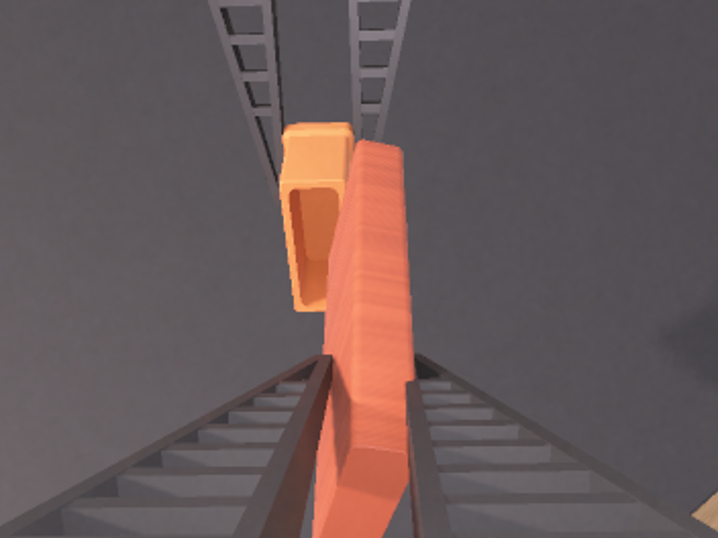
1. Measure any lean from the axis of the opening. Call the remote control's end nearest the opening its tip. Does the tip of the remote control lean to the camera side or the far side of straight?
It leans to the camera side, by 3°.

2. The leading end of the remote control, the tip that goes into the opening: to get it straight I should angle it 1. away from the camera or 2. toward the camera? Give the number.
1

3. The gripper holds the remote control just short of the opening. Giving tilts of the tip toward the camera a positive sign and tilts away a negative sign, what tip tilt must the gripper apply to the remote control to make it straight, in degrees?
-3°

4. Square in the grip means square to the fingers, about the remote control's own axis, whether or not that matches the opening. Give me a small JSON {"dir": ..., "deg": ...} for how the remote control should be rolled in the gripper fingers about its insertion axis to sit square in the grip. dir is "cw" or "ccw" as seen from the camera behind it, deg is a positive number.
{"dir": "ccw", "deg": 15}

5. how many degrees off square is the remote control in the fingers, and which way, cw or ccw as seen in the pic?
15° cw

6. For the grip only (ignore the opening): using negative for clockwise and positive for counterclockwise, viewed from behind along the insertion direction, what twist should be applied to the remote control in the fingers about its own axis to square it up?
15°

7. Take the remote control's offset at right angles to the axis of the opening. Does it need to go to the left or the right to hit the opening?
left

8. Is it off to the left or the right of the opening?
right

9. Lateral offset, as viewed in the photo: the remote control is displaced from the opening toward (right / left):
Right

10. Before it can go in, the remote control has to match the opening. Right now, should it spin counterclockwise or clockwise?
counterclockwise

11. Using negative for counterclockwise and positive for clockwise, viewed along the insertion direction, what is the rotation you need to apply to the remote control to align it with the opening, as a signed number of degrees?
-15°

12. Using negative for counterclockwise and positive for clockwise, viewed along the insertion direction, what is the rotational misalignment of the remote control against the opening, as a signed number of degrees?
+15°

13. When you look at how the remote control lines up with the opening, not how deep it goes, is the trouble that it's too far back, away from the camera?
No

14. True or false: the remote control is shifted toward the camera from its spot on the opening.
True
